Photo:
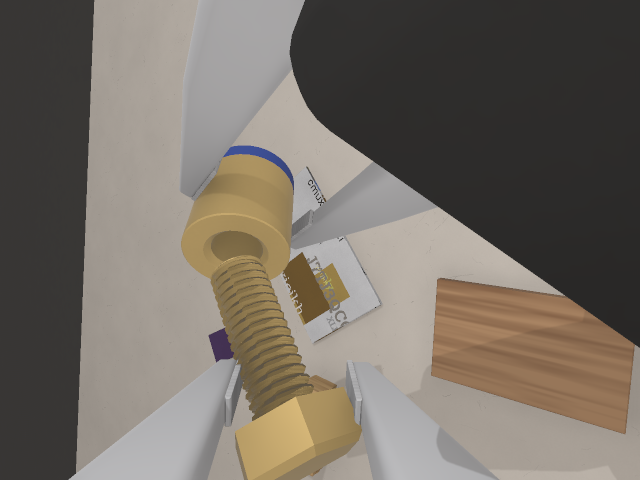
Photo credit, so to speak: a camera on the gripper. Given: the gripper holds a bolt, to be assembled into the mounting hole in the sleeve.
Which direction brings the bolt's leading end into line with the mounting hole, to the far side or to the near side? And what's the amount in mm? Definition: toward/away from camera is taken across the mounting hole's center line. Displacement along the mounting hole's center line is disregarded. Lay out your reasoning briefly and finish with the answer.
Tip at (236, 271), mounting hole at (236, 253)
Gap along the axis ≈ 11.6 mm
Pushed straight in, it lands at (242, 242)
Its miss has a component of 11.9 px to the near side
Scale that way ≈ 2.11 px/mm
Offset = 11.9 / 2.11 = 5.6 mm
Final answer: 5.6 mm to the far side
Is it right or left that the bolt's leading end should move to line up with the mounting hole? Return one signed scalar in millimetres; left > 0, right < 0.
1.2
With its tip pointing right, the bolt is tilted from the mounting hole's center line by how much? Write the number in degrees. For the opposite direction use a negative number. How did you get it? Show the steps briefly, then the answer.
Tip at (236, 271)
50 mm back along its center line: (301, 451)
If it were straight, that would be at (200, 468)
The difference has a component of 98.7 px right
At about 4.82 px/mm, that's 98.7 / 4.82 = 20.5 mm
Its rear end leans asin(20.5 / 50) = 24° that way, so its tip points left
Final answer: -24
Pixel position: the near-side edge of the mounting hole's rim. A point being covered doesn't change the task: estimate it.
(239, 236)
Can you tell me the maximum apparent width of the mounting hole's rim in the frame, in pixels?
53
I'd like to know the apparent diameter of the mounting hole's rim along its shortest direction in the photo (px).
34
